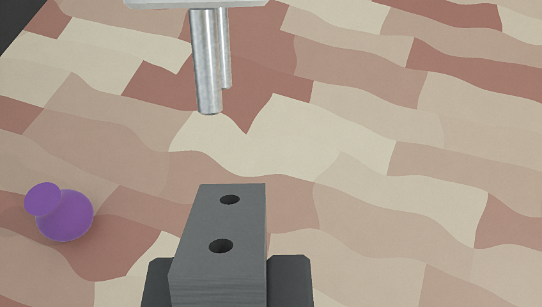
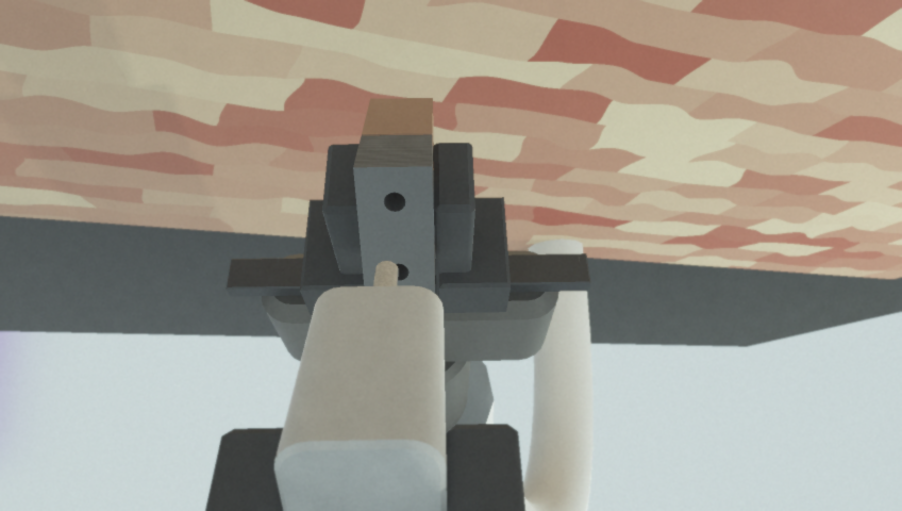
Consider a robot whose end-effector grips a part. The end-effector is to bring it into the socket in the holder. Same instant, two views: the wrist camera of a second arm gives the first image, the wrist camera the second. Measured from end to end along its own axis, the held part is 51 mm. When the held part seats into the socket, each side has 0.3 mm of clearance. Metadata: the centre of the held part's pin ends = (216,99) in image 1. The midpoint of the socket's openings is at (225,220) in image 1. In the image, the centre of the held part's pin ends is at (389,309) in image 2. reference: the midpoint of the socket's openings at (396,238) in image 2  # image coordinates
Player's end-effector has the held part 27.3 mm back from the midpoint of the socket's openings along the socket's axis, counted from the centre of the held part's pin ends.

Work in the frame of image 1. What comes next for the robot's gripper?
It's lined up and straight, so guide it straight in.
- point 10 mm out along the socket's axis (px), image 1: (222,179)
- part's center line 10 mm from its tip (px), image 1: (213,46)
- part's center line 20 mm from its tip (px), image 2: (383,379)
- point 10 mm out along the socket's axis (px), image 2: (394,261)
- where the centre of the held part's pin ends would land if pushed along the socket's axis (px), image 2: (396,238)
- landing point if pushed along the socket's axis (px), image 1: (225,220)
